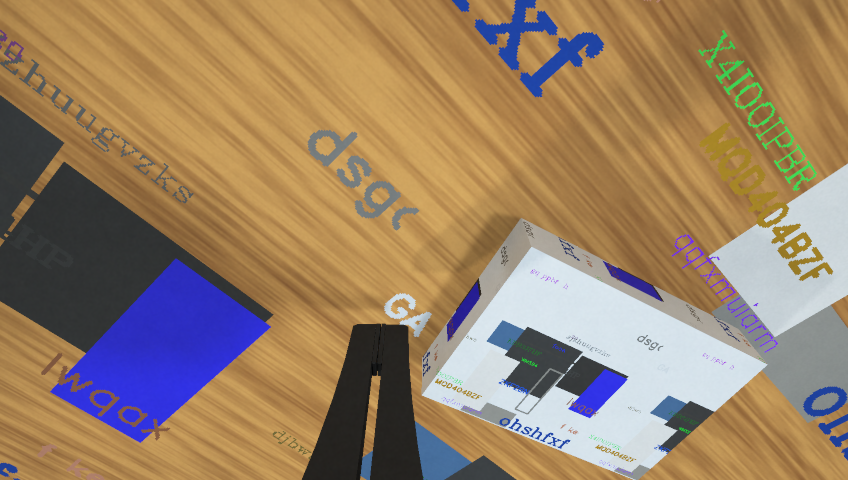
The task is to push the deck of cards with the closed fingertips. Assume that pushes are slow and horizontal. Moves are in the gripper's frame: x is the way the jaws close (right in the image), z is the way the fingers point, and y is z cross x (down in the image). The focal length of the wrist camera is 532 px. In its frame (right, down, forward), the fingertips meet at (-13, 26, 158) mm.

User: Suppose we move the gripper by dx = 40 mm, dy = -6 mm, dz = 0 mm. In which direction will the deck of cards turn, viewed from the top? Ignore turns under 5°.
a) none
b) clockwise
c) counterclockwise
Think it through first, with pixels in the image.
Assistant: The push goes from (381, 329) to (518, 316).
In the image, it goes mostly right.
The center of mass is at (584, 361). Projected to the push's height, it's at (587, 369).
The push's line passes above the center of mass.
Pushing right, above the center of mass, turns it clockwise.
Answer: b

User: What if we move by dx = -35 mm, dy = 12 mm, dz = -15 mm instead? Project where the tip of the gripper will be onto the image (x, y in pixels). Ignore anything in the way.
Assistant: (252, 394)

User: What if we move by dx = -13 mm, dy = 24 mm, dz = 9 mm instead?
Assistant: (345, 366)

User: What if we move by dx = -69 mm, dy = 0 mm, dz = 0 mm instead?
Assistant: (147, 325)

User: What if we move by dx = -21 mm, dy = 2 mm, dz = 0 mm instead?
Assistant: (309, 334)
